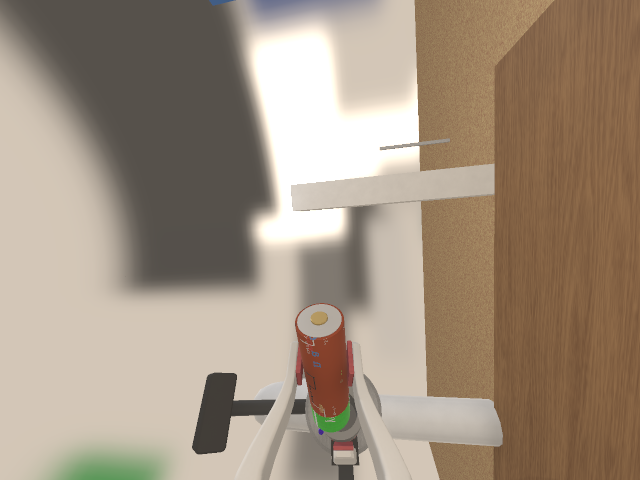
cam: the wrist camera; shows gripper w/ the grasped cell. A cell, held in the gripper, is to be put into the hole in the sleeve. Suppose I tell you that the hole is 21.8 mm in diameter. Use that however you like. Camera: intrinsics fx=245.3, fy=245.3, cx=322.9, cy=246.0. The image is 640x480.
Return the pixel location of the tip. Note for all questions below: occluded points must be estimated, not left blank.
(331, 411)

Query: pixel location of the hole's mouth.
(339, 410)

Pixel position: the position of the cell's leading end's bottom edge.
(331, 432)

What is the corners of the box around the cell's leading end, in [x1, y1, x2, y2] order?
[312, 392, 350, 432]

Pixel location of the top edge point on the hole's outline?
(339, 390)

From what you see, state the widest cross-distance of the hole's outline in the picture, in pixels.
42

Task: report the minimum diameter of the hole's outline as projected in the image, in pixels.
35

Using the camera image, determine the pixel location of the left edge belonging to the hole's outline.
(322, 410)

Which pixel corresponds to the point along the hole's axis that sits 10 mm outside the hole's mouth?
(339, 407)

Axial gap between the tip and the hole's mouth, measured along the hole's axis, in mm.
Can't tell exactly from nearly end-on: about 9 to 28 mm. A look from the side would settle it.

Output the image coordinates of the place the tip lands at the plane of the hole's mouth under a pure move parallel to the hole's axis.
(333, 415)

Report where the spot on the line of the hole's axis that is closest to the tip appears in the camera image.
(338, 404)

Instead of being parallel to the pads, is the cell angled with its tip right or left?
Right

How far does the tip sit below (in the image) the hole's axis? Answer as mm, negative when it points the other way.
+3.0

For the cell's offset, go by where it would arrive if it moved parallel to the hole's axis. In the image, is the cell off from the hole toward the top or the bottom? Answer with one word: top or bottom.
bottom

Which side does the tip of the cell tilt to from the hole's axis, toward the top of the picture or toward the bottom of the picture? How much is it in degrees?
20.6° down

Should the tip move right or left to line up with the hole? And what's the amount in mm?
4.3 mm right
